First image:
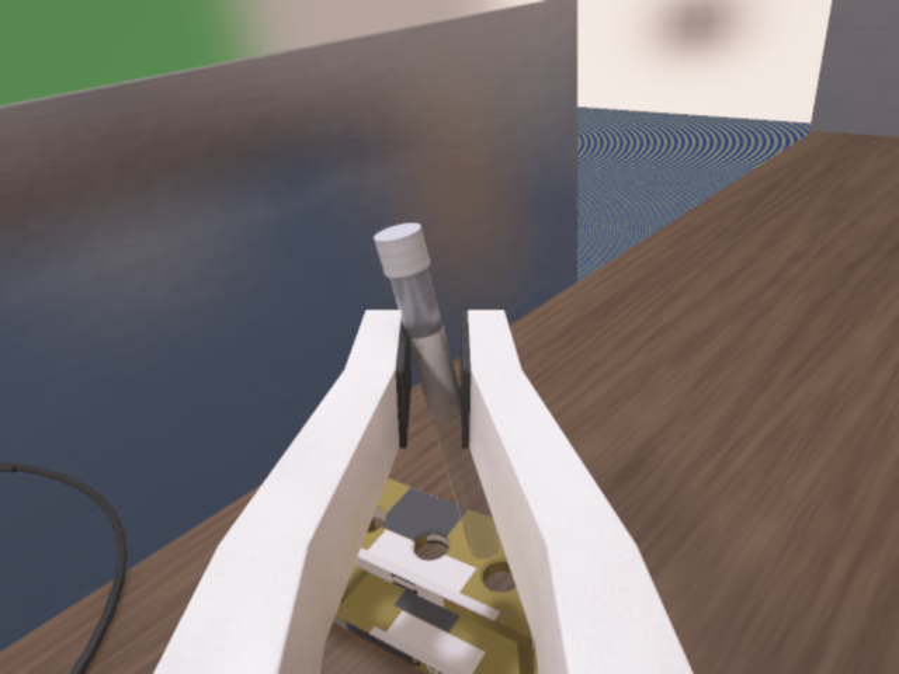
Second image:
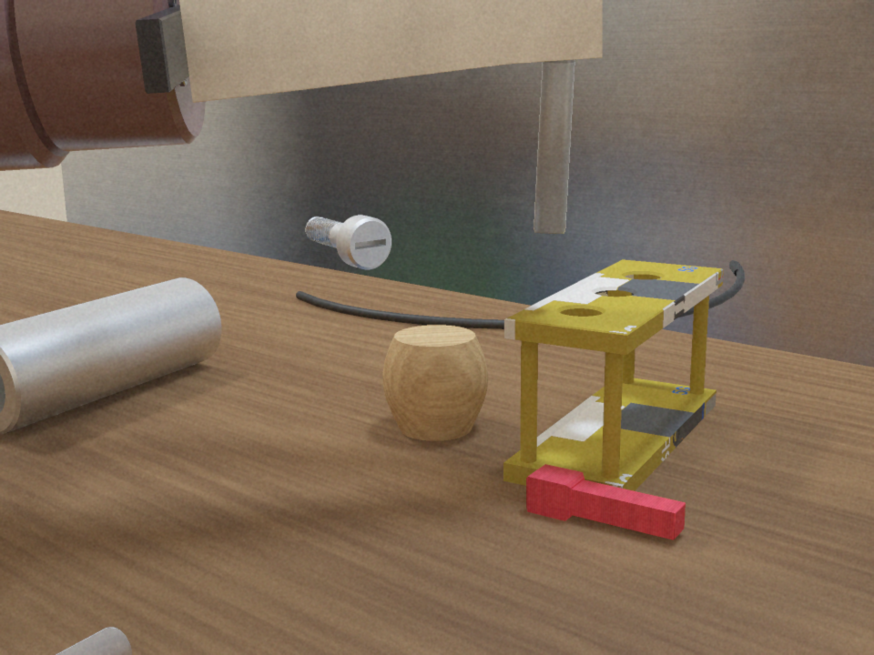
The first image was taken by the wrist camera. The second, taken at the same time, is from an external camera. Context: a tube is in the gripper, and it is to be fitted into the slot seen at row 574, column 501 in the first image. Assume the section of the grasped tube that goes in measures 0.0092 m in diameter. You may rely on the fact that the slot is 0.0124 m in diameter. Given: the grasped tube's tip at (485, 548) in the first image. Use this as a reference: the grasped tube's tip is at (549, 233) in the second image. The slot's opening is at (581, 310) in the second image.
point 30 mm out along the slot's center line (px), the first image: (495, 506)
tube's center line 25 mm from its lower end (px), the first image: (467, 482)
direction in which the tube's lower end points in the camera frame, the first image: [0.23, 0.87, 0.44]
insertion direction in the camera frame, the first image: [0.10, 0.86, 0.50]
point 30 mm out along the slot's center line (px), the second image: (583, 208)
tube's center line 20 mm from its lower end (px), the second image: (553, 163)
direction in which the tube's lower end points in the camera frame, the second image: [-0.04, 0.99, 0.12]
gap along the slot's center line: 22 mm
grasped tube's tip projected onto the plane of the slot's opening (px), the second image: (548, 308)
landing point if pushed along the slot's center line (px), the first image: (490, 599)
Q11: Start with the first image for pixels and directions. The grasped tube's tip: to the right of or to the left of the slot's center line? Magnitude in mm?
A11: left, 4 mm
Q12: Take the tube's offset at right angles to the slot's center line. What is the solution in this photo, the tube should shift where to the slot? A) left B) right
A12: B
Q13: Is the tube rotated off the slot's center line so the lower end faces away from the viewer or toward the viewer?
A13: toward
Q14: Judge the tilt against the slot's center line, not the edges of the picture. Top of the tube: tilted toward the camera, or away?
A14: Away
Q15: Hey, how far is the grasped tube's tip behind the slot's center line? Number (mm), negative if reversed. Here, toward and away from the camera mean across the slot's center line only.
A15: -9
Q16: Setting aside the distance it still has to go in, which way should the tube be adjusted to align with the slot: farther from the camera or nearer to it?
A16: Farther
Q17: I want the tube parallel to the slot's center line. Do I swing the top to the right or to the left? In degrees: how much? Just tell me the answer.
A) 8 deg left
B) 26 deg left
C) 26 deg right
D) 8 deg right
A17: D
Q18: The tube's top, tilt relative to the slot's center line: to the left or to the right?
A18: left
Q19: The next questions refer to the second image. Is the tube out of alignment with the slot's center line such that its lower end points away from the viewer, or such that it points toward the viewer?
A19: toward
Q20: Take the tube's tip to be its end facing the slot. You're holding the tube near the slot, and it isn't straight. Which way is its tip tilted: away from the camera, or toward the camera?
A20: toward
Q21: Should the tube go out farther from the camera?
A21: No
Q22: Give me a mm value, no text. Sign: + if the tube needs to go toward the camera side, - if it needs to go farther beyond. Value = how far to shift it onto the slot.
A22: 2
